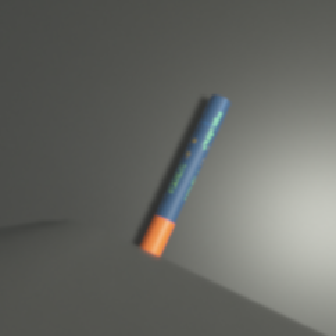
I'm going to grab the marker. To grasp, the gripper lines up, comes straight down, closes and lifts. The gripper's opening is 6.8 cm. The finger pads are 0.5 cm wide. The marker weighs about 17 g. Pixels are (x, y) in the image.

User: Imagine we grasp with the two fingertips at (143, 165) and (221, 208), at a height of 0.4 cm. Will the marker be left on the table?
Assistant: No.
